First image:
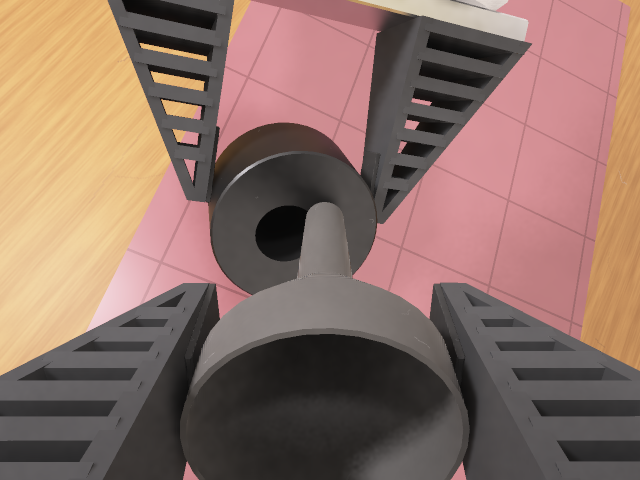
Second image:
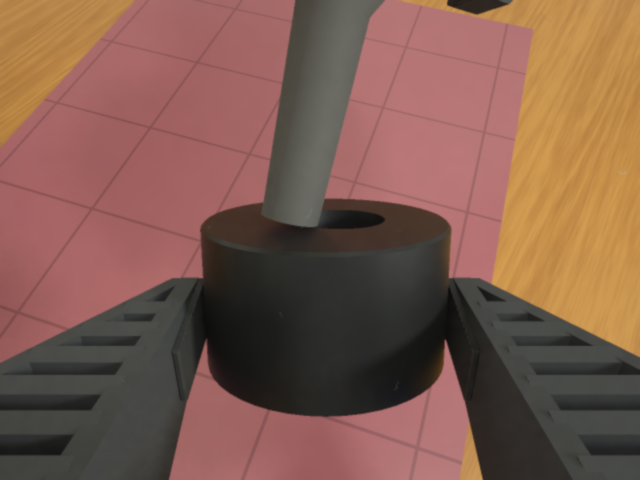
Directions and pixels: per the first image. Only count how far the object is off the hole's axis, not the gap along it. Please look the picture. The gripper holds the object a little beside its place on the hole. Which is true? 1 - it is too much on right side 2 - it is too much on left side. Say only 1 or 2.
1
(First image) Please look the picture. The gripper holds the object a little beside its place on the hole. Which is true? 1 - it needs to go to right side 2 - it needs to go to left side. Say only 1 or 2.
2
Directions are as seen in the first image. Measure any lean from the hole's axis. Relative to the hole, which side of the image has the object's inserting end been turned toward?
Right
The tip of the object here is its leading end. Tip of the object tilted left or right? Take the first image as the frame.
Right
